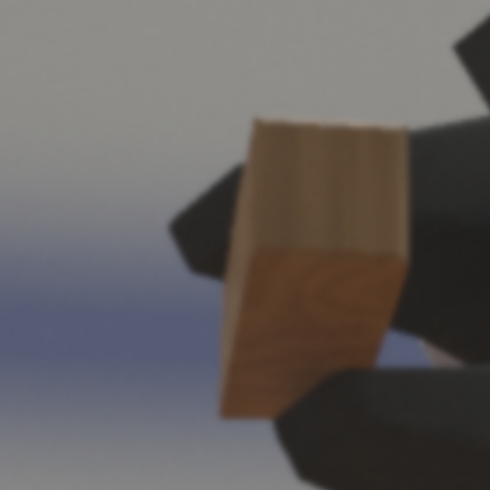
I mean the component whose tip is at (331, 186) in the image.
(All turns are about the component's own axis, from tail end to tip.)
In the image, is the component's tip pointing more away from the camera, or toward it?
toward
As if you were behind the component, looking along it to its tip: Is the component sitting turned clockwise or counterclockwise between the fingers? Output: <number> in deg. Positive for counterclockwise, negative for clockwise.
27
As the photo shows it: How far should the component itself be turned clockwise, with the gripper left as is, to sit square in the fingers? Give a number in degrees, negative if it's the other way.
-27
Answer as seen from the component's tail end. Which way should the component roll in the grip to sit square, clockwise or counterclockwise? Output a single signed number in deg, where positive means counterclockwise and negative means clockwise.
-27
